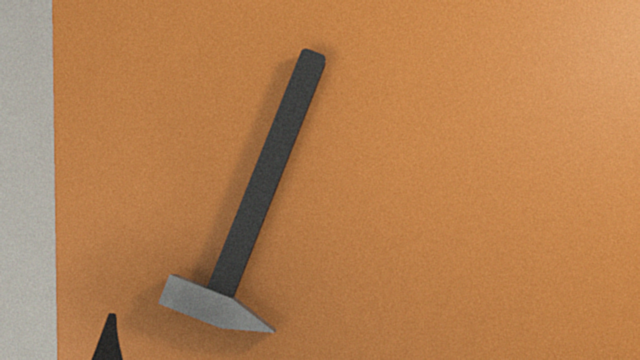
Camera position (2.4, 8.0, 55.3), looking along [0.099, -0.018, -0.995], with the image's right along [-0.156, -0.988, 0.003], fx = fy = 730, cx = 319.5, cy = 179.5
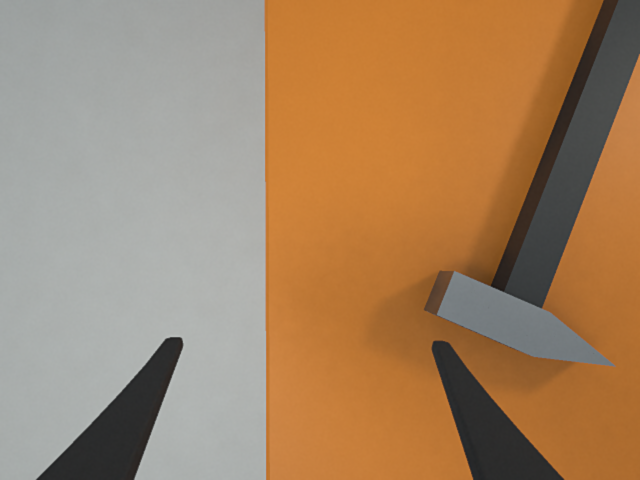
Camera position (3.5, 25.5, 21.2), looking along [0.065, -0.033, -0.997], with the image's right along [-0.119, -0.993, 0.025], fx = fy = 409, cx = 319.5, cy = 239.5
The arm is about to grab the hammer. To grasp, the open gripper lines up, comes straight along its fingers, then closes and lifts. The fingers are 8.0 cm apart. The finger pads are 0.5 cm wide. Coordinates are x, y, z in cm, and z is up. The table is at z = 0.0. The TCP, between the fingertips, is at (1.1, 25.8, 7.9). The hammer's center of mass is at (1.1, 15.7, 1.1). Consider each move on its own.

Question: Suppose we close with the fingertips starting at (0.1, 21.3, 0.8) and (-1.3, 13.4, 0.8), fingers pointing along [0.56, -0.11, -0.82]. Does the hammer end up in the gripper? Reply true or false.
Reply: false

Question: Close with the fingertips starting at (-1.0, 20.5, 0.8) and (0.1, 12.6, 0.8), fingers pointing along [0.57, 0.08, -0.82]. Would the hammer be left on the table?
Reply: No.

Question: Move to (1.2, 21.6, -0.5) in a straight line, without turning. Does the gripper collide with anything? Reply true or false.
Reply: true

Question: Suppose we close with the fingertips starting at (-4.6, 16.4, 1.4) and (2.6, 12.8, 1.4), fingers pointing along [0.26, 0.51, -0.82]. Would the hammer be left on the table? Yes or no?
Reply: No

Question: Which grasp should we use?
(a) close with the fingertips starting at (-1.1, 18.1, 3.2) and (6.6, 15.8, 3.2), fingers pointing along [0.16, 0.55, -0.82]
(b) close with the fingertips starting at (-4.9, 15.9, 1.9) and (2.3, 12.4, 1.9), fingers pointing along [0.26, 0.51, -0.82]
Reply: (b)

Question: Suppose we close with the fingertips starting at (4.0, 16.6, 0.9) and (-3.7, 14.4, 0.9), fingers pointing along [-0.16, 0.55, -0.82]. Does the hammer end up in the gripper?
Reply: No

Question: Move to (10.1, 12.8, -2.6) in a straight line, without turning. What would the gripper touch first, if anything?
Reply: The hammer

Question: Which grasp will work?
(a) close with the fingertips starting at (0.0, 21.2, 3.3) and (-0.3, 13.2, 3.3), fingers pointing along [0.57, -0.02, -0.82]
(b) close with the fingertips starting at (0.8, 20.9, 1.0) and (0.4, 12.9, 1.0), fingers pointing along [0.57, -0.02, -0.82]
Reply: (b)
